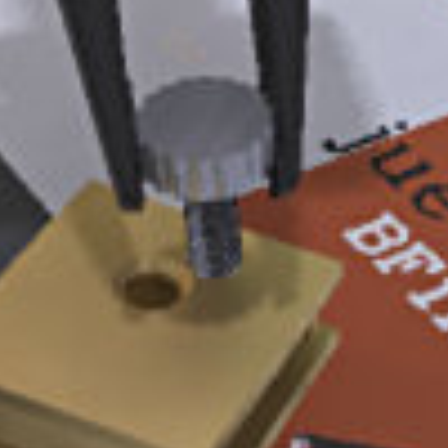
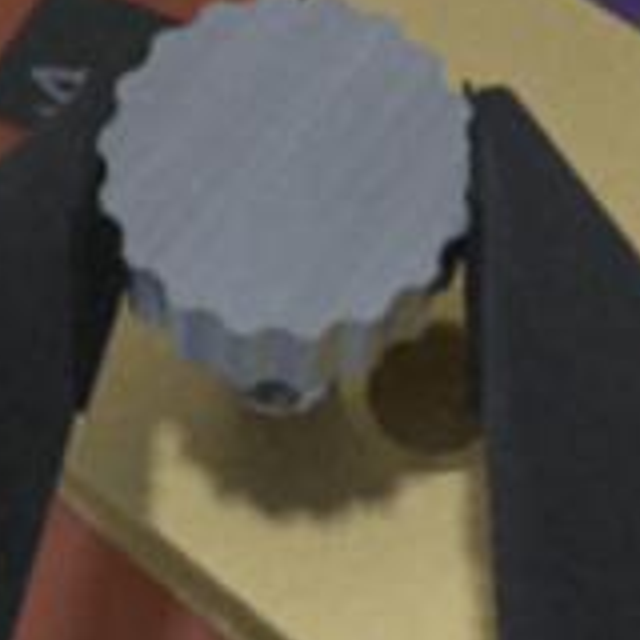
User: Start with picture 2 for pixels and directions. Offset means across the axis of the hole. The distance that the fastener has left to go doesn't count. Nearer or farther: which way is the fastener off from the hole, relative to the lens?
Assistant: Farther
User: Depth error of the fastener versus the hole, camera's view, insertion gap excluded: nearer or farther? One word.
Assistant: farther
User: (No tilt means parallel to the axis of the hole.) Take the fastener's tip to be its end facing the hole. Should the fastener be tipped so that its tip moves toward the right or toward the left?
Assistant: Its tip should move toward the right.
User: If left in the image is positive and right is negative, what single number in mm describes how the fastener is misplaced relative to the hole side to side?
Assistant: +11.8 mm
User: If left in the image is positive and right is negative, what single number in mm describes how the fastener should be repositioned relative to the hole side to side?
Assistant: -11.8 mm
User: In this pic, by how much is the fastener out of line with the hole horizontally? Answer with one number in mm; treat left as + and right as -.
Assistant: +11.8 mm
